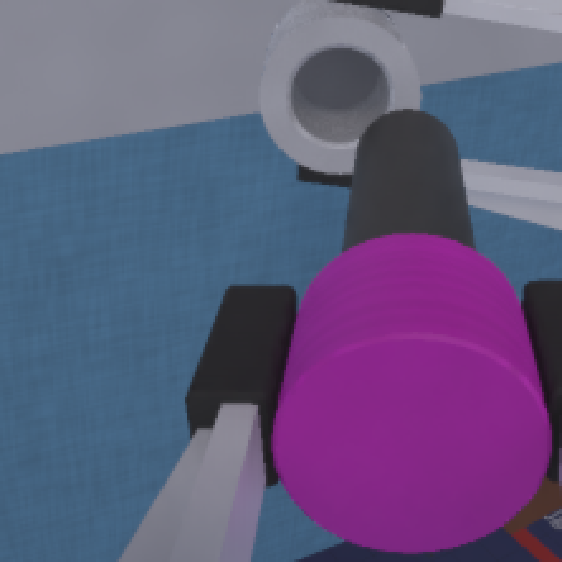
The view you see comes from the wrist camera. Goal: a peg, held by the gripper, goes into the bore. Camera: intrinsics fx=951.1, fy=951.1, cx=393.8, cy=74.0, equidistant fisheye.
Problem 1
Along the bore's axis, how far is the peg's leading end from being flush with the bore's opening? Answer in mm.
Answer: Can't tell exactly when looking along the axis: about 11 to 32 mm. A look from the side would help.
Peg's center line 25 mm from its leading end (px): (408, 206)
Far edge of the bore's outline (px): (350, 143)
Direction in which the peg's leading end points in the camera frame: [0.01, -0.24, 0.97]
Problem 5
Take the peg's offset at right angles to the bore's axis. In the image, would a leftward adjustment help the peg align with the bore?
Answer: Yes
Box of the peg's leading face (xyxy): [355, 109, 458, 206]
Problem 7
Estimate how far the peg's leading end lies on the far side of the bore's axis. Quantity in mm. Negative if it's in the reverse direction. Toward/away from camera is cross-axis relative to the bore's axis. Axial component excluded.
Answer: 10.5
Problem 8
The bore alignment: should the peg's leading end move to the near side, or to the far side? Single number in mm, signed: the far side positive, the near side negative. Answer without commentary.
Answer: -10.5
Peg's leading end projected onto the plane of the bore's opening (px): (399, 133)
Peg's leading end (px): (407, 158)
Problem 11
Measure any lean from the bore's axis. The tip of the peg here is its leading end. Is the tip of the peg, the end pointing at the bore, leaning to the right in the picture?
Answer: Yes
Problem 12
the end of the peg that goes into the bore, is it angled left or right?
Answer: right
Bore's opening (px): (340, 97)
